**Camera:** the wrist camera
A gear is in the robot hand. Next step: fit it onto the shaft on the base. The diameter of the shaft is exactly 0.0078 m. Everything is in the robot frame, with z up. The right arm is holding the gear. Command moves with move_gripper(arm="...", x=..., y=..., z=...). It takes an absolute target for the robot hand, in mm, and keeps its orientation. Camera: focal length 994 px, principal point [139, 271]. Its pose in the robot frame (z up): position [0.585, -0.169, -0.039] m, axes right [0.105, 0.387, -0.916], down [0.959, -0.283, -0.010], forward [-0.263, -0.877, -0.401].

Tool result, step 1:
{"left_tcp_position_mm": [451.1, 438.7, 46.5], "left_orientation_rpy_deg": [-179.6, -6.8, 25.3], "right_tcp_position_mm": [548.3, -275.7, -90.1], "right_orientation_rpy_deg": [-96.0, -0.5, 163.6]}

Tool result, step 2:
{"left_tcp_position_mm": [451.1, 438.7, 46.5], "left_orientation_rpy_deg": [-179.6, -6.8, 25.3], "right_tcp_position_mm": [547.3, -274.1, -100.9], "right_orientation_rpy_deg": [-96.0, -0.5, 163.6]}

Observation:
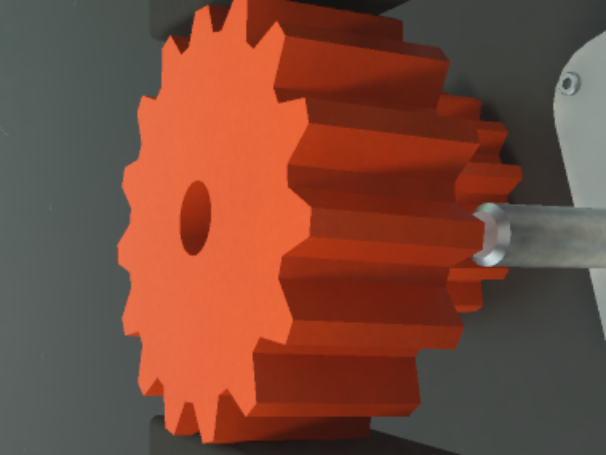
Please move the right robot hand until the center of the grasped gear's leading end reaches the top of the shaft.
move_gripper(arm="right", x=547.6, y=-273.3, z=-120.7)
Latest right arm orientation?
[-96.0, -0.5, 163.6]
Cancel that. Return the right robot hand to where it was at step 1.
move_gripper(arm="right", x=548.3, y=-275.7, z=-90.1)
